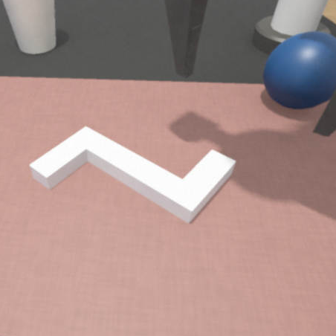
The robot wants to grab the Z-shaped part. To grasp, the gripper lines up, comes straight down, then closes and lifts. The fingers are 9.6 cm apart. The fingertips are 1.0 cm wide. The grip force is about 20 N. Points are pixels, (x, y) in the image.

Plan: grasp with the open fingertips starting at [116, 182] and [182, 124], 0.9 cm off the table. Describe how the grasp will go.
It's held firmly, and lifts cleanly.
